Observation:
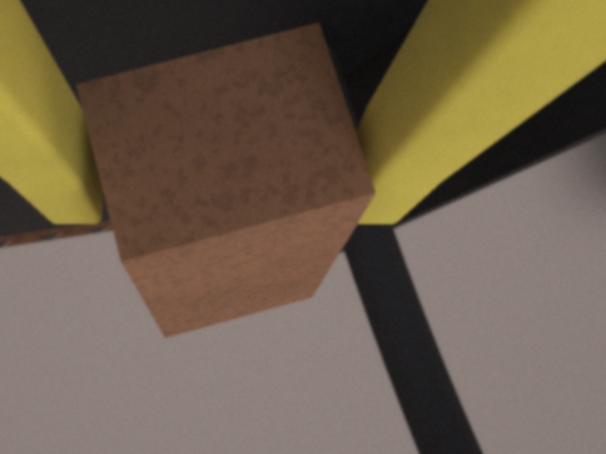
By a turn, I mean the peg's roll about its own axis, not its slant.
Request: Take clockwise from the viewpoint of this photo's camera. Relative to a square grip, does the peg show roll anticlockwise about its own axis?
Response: Yes
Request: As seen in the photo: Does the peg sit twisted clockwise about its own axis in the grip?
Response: No
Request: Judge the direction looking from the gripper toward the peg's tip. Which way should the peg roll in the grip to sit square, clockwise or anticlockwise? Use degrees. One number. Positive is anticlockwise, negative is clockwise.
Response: -16
